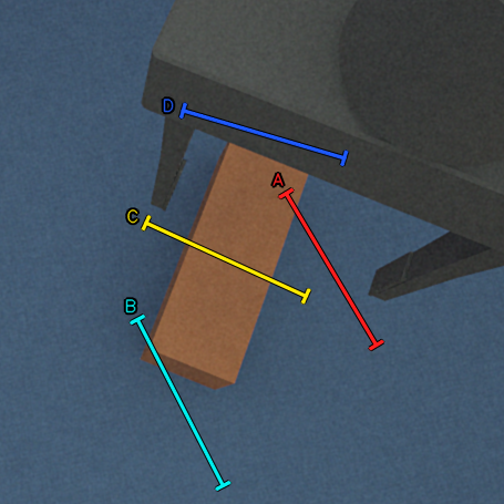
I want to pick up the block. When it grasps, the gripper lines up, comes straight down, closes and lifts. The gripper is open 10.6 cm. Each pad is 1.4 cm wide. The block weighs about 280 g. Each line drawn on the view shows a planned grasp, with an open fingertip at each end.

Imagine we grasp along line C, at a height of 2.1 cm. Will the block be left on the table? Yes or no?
No
